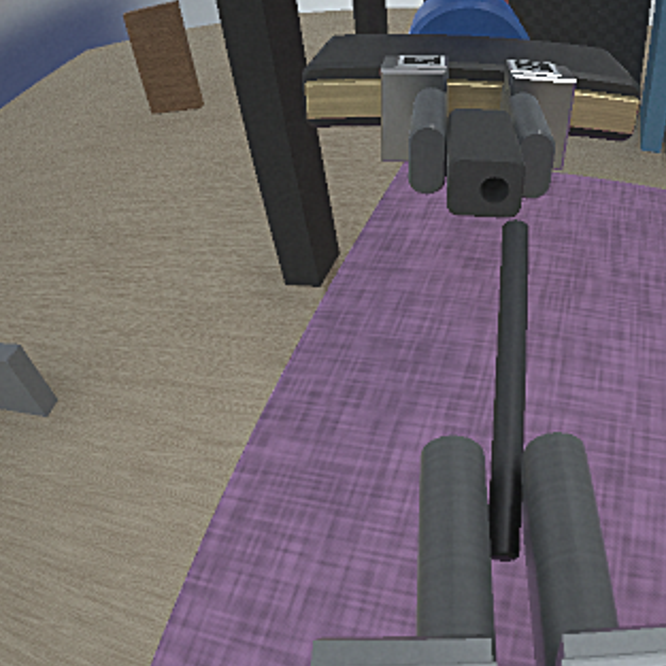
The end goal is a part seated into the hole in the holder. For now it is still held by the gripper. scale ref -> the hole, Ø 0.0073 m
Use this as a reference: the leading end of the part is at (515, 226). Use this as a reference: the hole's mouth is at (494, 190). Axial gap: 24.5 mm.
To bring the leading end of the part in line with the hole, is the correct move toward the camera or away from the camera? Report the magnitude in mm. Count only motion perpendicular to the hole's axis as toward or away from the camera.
2.4 mm away

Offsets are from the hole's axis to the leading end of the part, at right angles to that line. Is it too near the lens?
Yes

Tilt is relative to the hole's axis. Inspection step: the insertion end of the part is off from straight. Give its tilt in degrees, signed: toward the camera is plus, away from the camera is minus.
19°

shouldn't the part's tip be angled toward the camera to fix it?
no

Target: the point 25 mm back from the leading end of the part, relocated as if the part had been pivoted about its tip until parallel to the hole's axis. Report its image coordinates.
(527, 291)

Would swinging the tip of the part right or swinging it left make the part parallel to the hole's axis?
Left

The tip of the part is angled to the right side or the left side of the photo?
It is angled to the right side.

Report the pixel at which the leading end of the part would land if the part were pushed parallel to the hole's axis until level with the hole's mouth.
(506, 179)

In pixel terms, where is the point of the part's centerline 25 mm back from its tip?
(512, 323)

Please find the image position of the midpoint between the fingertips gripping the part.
(502, 474)

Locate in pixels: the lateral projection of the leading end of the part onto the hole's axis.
(501, 237)

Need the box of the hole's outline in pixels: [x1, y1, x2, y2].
[479, 177, 509, 203]
